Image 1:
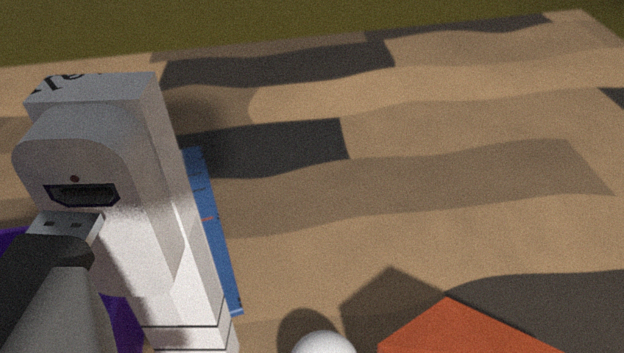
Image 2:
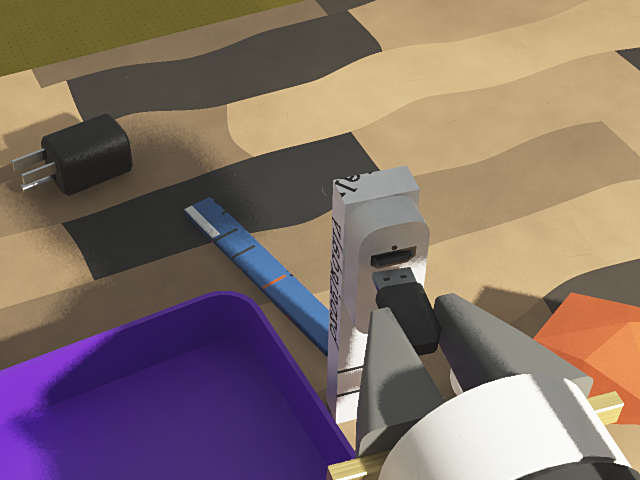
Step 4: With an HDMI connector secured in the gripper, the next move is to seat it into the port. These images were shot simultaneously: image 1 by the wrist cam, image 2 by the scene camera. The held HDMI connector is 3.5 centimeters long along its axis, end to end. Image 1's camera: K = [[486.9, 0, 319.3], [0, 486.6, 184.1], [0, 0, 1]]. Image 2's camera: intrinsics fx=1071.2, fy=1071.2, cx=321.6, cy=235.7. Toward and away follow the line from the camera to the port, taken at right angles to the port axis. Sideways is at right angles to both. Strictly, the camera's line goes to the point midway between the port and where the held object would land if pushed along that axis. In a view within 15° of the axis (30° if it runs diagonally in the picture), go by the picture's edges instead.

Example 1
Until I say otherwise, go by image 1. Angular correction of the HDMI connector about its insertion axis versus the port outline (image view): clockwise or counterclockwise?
counterclockwise
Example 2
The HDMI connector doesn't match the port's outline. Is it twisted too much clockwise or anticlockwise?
clockwise
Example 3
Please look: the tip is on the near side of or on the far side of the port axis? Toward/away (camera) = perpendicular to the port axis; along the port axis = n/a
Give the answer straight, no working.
far side
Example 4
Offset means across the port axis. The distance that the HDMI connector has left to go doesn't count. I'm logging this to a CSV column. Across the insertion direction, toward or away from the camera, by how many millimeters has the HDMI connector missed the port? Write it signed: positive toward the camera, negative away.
-4.0
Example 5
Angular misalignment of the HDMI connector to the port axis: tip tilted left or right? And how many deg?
right, 1 degree
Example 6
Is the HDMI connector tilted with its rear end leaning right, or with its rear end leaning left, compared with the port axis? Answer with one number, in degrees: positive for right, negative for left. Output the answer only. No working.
-1
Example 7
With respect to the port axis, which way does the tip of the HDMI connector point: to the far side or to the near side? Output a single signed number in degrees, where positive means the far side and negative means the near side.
-2
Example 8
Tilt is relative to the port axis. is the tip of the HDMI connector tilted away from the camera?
no
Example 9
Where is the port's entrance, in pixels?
(83, 195)
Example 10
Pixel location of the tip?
(74, 217)
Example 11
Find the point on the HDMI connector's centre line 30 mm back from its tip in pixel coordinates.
(3, 333)
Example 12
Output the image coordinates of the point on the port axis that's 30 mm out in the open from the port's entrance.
(20, 304)
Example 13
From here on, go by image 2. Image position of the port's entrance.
(393, 258)
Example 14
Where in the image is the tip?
(390, 273)
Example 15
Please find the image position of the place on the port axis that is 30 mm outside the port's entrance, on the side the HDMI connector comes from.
(424, 320)
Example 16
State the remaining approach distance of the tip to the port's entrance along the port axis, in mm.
3.6 mm
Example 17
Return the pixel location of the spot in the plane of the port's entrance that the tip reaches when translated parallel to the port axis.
(387, 266)
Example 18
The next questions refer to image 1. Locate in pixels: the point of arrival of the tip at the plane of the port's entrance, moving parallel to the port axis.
(80, 206)
